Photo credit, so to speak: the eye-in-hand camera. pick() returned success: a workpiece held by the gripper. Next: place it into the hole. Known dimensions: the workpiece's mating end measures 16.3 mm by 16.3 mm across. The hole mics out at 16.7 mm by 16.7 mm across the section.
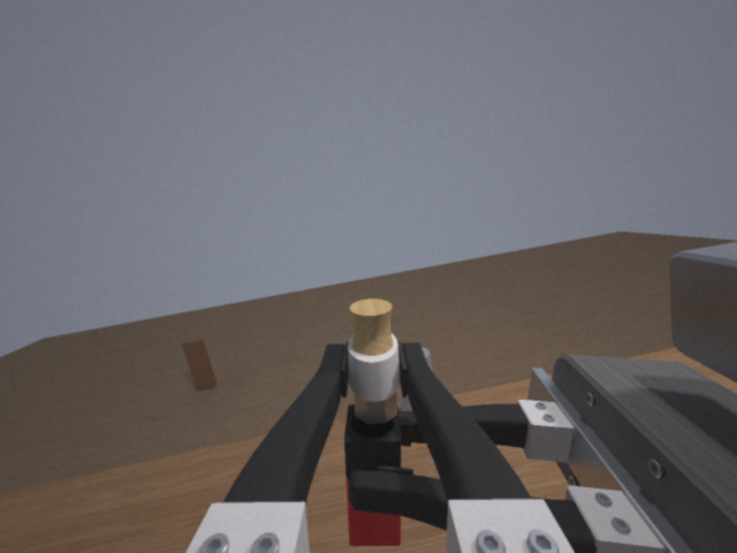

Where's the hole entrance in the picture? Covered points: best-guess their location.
(372, 421)
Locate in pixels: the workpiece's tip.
(375, 411)
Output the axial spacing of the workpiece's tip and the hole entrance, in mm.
2.5 mm
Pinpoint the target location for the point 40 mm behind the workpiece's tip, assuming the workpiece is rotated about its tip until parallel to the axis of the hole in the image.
(374, 316)
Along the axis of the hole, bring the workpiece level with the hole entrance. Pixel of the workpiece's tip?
(376, 417)
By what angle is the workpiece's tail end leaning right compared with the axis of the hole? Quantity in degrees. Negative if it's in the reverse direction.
-1
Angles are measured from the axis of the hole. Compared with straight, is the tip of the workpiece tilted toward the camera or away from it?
The tip is tilted 5° toward the camera.
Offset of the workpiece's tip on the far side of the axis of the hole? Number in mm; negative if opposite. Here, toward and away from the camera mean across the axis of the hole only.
2.5
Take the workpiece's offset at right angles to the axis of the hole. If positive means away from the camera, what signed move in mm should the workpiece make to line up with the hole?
-2.5 mm
